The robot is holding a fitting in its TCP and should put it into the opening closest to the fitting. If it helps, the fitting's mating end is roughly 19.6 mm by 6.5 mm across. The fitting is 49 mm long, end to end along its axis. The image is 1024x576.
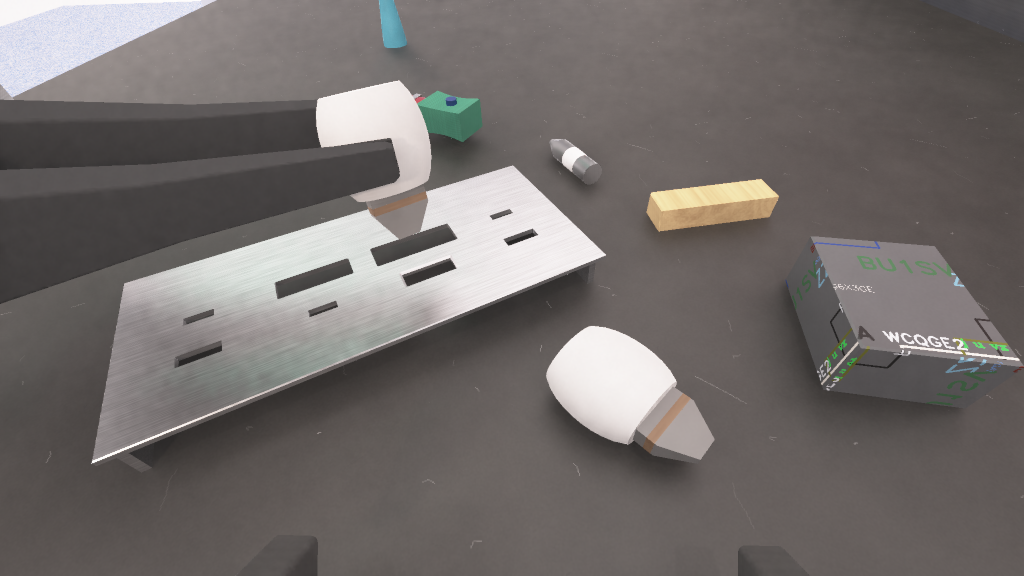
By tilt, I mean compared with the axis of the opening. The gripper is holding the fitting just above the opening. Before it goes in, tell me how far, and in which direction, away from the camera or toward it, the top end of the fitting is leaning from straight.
18 degrees, away from the camera
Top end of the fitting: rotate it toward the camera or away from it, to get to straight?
Toward
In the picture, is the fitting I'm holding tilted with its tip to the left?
No
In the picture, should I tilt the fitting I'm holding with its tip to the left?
Yes
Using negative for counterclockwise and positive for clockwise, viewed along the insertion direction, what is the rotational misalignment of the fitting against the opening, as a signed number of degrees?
-7°
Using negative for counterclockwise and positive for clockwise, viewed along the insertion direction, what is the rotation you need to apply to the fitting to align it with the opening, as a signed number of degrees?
+7°
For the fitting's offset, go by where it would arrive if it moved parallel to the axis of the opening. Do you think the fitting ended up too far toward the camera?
No
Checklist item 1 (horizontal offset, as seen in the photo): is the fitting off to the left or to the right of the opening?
Left
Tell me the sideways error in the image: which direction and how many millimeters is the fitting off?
Left, 3.9 mm
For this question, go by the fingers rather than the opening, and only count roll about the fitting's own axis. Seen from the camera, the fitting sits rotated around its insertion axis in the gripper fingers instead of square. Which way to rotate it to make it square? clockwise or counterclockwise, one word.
clockwise
